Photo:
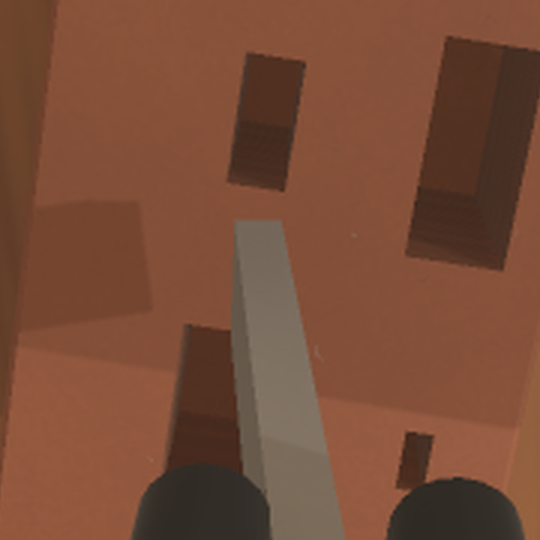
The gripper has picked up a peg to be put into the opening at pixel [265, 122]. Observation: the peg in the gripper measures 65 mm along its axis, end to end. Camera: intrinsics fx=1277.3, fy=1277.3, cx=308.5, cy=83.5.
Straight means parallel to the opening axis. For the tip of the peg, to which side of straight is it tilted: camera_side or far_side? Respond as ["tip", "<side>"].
["tip", "camera_side"]

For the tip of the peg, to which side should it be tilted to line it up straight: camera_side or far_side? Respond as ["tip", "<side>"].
["tip", "far_side"]

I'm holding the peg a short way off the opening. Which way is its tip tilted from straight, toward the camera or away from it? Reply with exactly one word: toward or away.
toward

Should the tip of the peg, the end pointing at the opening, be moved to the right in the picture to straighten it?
Yes

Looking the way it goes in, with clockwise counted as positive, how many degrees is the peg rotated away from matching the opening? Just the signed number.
-7

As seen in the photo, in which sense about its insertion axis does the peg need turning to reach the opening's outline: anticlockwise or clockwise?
clockwise

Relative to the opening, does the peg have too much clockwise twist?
No.

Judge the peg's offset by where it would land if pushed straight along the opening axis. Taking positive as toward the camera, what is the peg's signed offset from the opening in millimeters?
-12.0 mm
